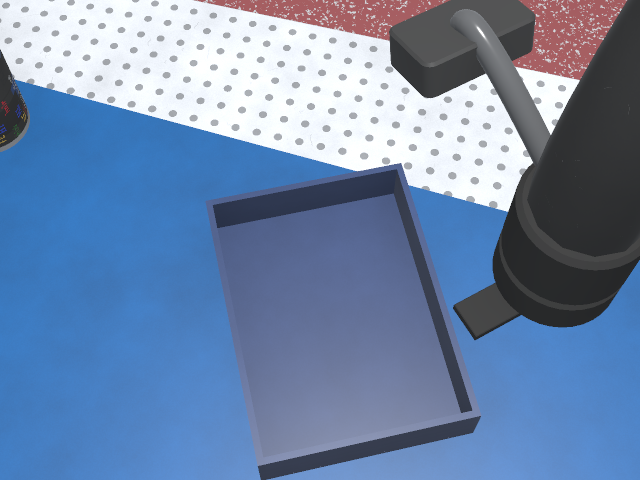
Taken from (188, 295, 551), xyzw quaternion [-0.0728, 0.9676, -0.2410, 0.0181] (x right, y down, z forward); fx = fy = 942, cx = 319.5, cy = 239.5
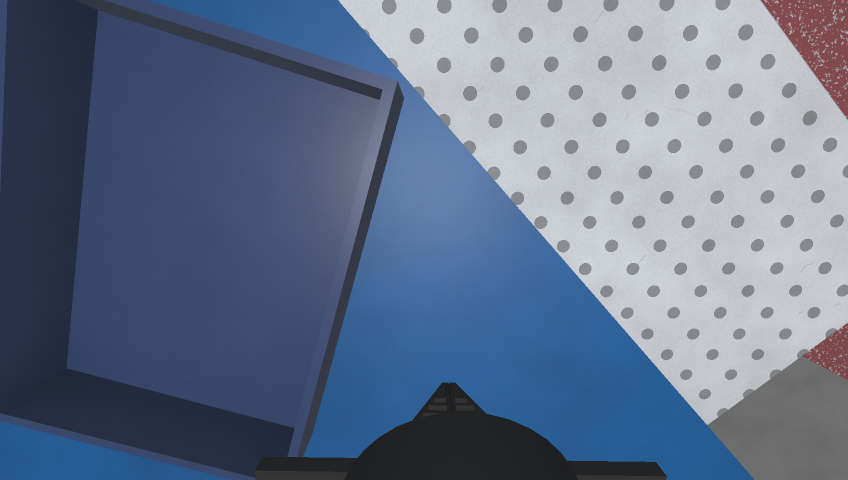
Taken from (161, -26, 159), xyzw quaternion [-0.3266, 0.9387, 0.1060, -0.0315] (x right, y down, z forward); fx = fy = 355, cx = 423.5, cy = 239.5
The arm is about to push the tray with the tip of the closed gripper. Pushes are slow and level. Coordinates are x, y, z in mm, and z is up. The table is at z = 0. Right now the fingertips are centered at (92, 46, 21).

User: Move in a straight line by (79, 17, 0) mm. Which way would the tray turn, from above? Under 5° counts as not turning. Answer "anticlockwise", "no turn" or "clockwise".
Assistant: no turn
